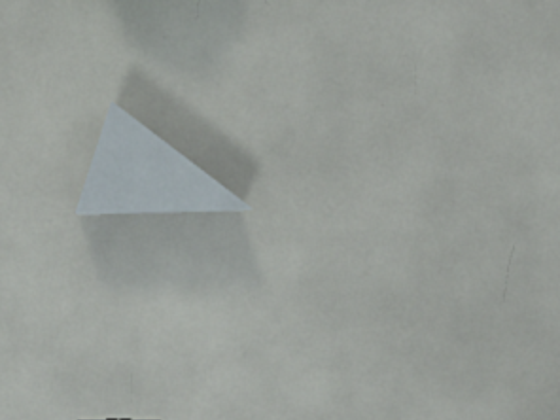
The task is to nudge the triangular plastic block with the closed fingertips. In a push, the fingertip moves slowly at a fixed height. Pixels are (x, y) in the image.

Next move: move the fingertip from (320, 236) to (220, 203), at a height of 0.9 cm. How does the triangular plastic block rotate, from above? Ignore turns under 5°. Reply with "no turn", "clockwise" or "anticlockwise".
no turn
